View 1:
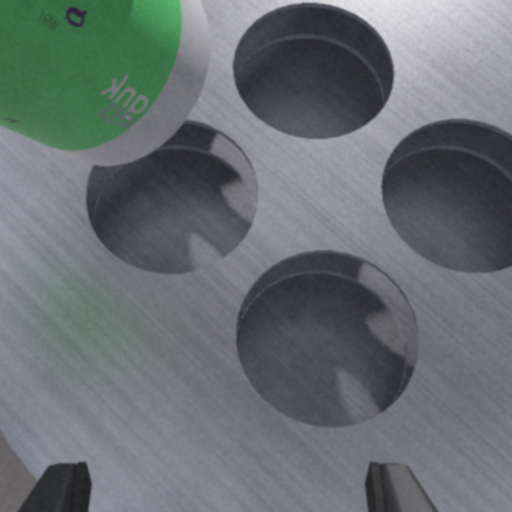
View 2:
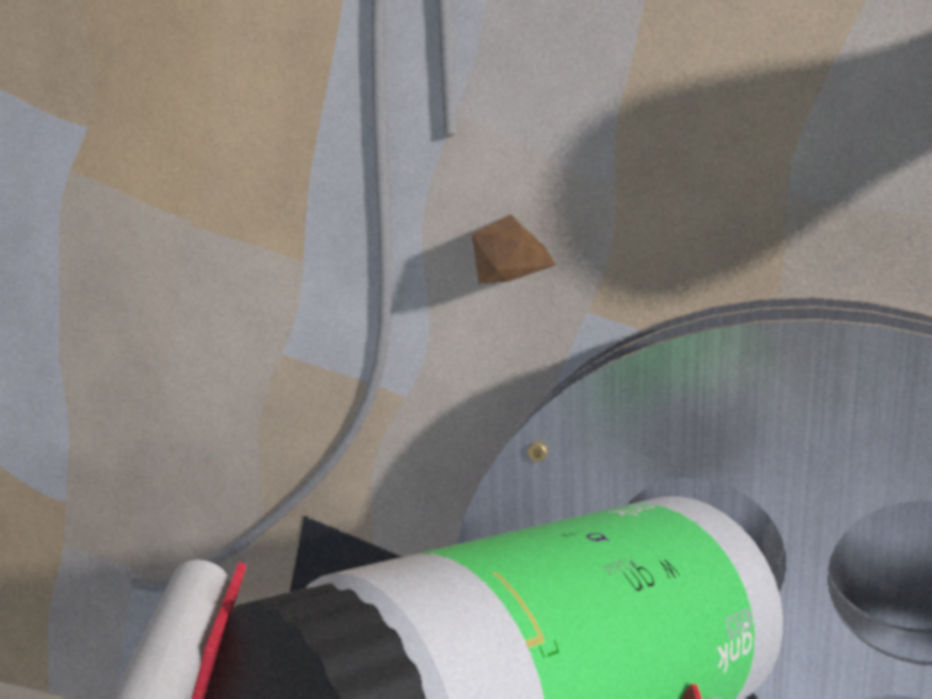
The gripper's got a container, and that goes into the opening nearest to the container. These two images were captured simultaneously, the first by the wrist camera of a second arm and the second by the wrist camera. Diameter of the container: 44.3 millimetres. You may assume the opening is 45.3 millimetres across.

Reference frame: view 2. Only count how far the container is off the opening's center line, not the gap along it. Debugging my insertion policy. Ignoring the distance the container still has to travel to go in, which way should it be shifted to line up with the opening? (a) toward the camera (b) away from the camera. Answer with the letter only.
b

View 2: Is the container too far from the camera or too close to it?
Too close to the camera, by 12.6 mm.

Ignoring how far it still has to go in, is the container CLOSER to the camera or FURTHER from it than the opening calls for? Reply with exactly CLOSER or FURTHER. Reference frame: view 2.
CLOSER

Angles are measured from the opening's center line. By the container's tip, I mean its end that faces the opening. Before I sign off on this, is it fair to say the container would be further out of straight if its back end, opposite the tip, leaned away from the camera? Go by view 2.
No

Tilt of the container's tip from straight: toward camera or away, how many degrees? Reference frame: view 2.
Away, 10°

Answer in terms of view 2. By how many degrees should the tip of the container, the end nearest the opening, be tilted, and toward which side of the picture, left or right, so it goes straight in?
28° to the left
